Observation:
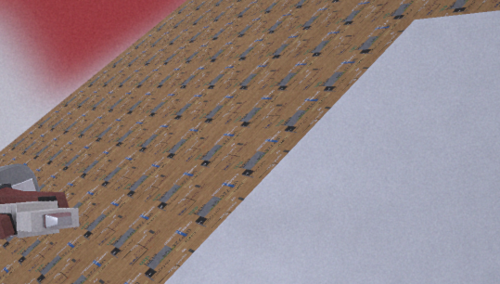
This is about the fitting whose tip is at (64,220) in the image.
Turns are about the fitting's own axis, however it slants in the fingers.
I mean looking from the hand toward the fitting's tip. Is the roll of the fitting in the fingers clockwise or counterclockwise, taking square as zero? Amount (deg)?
15° counterclockwise

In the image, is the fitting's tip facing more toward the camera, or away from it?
Toward
